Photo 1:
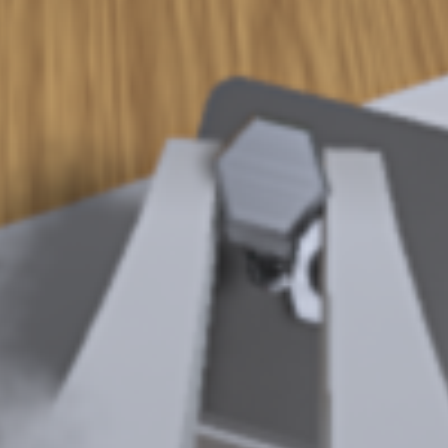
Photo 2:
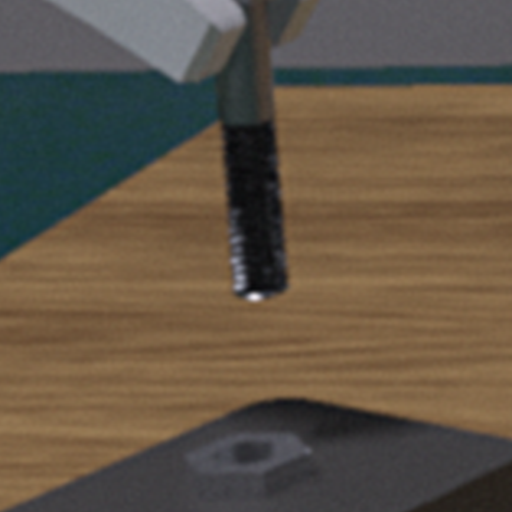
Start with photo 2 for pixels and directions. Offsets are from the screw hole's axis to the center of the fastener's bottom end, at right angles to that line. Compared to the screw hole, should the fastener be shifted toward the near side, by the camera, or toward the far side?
Toward the near side, 10 mm.

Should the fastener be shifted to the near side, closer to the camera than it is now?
Yes

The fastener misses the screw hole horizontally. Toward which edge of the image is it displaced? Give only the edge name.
right

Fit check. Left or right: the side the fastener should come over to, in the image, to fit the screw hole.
Left

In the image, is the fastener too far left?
No
